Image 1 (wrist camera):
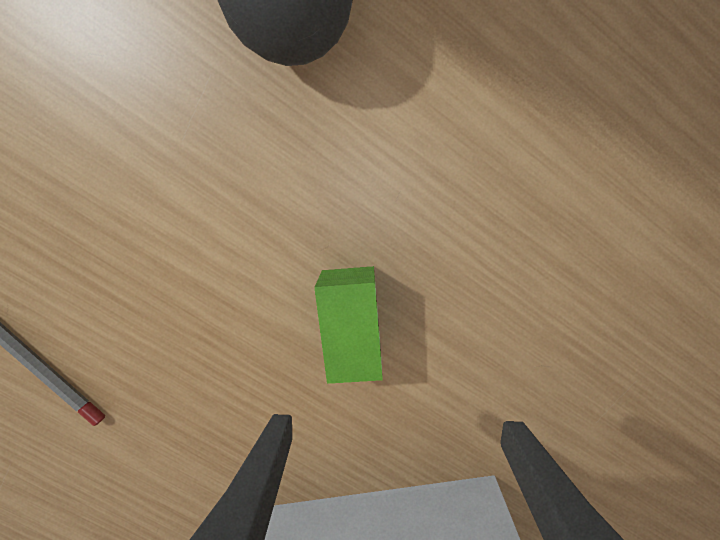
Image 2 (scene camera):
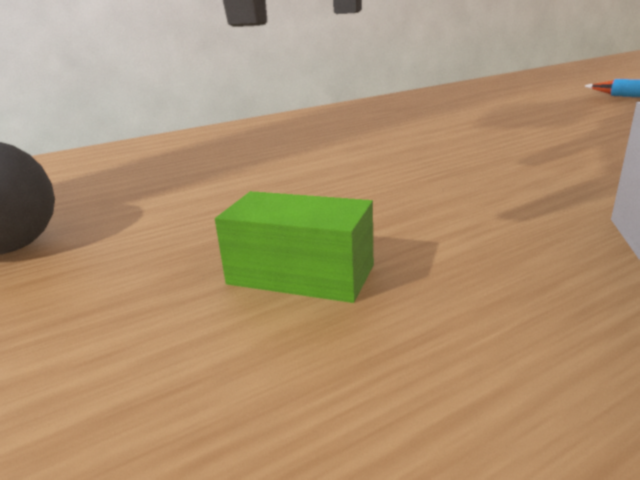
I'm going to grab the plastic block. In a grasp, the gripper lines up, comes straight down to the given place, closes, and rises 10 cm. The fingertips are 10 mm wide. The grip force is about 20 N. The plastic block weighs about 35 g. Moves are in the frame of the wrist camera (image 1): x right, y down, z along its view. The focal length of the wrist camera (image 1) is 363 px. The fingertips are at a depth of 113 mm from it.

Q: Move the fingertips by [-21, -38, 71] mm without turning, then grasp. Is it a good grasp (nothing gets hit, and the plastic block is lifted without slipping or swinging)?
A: Yes.

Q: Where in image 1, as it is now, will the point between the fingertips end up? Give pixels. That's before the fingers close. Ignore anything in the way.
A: [341, 292]

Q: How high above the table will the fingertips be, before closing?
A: 11 mm

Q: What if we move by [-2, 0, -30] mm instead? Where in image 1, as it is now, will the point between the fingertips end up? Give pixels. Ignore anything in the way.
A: [400, 486]

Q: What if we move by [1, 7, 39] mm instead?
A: [388, 405]

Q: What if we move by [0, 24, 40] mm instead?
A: [386, 445]
